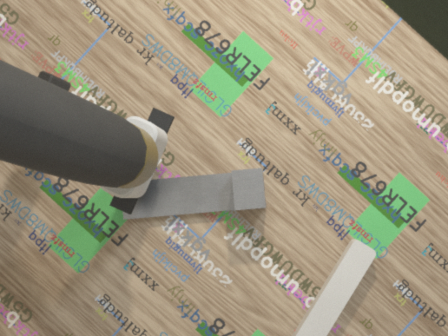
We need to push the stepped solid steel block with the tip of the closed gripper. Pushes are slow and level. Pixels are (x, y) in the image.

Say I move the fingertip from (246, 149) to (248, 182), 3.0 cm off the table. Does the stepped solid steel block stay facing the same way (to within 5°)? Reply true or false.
false

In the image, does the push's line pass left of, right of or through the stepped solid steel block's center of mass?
Right of it

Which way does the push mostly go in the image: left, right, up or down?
down
